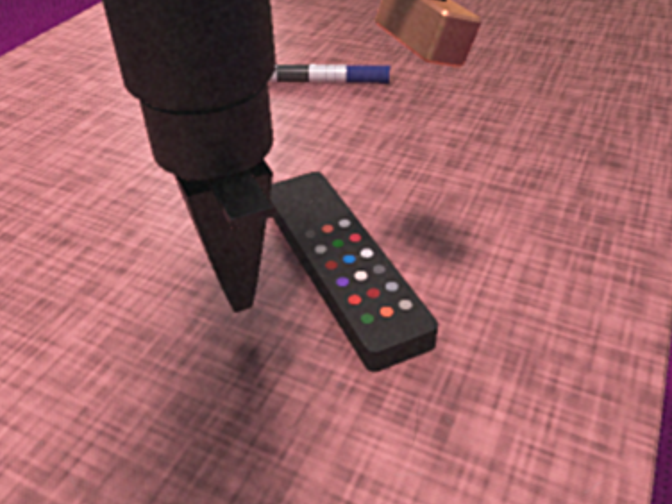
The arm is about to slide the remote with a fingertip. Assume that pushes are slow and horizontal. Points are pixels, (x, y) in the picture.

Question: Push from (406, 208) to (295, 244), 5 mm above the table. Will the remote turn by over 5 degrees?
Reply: Yes
